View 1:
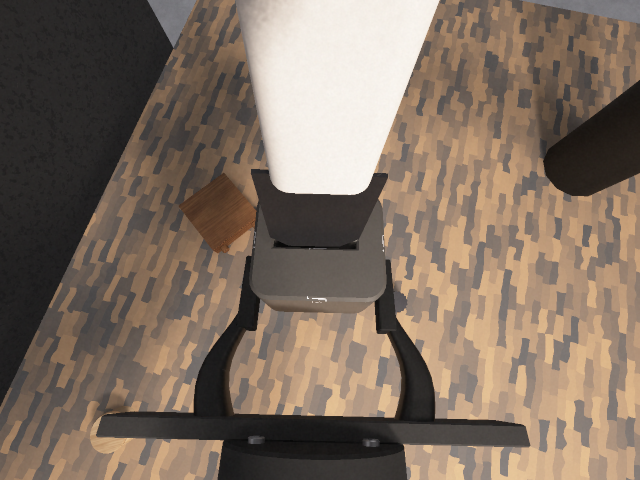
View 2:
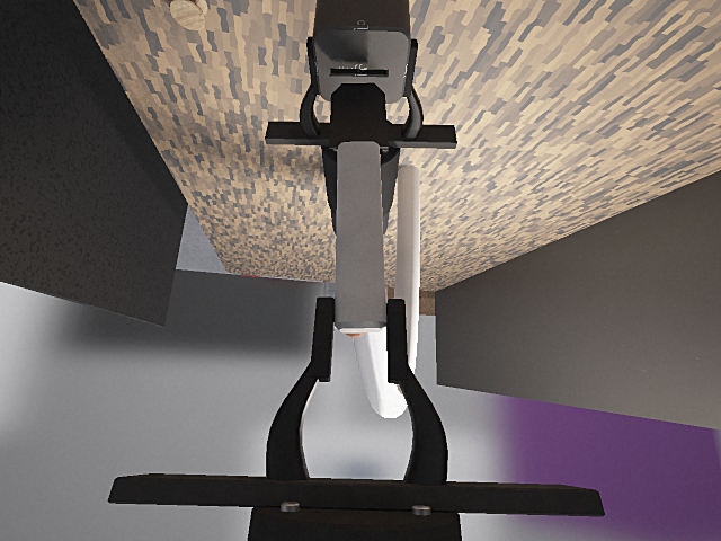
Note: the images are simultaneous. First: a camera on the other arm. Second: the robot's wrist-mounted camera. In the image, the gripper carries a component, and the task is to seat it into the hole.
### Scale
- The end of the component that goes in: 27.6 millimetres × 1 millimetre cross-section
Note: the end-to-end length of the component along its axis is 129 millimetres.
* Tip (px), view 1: [314, 245]
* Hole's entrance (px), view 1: [315, 243]
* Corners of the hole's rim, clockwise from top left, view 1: [273, 238], [356, 240], [356, 248], [273, 246]
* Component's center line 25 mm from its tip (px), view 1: [316, 212]
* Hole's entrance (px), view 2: [358, 72]
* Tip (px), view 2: [357, 83]
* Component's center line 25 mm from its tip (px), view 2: [358, 119]
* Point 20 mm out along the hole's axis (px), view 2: [357, 101]
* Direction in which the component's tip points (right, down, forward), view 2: [-0.01, -0.92, 0.38]
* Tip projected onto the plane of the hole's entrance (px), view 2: [358, 76]
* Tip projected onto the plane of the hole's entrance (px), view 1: [314, 250]
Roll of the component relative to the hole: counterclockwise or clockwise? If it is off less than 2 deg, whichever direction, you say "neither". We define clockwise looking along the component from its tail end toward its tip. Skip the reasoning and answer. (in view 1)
neither
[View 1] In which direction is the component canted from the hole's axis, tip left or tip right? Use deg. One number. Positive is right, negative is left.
-2
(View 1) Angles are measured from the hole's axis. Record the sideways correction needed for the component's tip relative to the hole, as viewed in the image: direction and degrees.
Right, 2°
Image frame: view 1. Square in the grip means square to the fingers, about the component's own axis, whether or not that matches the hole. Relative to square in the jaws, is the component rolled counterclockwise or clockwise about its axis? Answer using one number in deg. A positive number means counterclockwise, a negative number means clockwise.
1
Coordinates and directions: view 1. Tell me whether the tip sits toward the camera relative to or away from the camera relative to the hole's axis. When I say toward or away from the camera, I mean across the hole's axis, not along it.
Toward
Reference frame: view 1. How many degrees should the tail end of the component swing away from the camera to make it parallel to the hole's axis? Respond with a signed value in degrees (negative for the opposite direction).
-1
